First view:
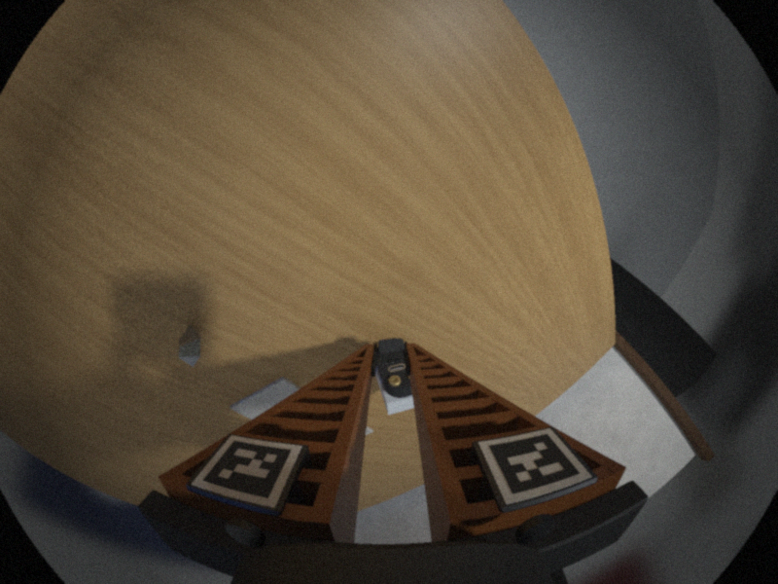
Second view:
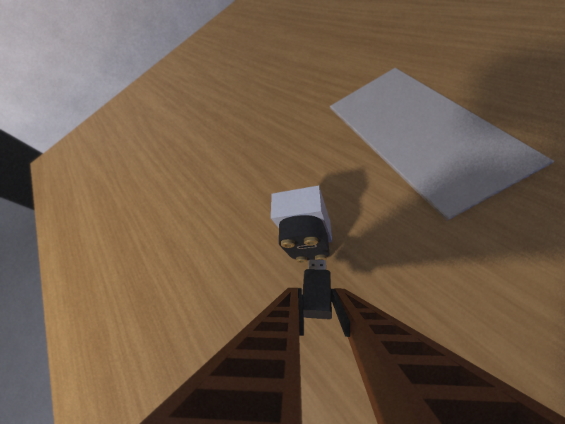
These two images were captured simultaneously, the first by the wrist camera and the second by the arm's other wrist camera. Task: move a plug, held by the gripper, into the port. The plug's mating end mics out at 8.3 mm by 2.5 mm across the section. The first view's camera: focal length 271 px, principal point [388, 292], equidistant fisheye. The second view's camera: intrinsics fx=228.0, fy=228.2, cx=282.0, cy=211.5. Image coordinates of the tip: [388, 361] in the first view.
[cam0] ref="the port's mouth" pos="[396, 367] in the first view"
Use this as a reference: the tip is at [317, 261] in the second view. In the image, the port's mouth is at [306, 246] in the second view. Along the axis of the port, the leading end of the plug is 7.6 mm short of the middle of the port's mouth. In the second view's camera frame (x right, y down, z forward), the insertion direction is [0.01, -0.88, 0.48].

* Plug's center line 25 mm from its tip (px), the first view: [391, 345]
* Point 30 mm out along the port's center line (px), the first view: [395, 330]
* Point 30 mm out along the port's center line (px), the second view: [309, 313]
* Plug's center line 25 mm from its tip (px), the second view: [316, 312]
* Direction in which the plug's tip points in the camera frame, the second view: [0.13, -0.63, 0.76]
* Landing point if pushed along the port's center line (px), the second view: [316, 245]
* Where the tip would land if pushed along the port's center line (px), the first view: [388, 369]
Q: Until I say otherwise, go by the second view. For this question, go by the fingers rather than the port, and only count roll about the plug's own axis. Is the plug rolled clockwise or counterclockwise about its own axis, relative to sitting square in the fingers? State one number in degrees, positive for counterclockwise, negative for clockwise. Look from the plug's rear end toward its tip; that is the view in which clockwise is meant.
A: 5
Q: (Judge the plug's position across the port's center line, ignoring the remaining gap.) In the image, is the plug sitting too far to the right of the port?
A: Yes
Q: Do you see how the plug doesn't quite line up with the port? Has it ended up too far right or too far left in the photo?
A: It's ended up too far right.
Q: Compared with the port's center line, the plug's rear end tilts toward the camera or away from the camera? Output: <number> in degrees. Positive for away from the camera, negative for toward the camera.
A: -22
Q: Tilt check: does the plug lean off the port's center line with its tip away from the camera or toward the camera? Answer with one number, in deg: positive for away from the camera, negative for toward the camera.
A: 22
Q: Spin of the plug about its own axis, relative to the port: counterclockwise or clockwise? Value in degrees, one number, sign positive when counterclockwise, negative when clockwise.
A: -9
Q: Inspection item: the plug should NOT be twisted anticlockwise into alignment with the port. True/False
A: False
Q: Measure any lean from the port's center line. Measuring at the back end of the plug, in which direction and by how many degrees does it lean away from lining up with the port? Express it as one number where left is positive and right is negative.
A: +4°
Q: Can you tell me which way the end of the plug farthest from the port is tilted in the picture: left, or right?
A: Left
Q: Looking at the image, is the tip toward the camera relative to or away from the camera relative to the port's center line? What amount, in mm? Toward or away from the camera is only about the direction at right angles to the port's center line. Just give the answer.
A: Toward, 1 mm
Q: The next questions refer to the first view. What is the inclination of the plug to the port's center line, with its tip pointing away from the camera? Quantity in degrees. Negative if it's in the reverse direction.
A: 22
